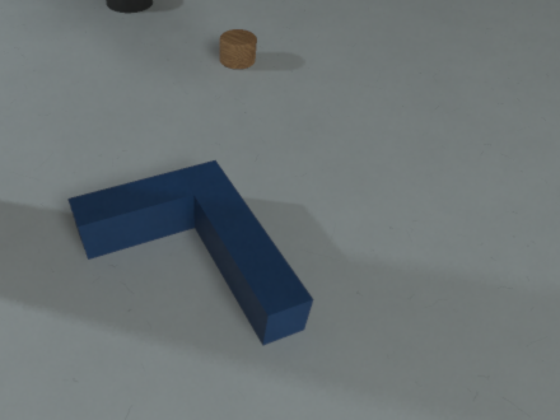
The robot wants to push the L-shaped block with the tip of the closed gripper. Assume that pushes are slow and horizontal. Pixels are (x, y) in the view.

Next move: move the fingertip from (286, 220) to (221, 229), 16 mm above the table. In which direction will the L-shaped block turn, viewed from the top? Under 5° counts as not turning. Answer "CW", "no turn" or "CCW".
no turn
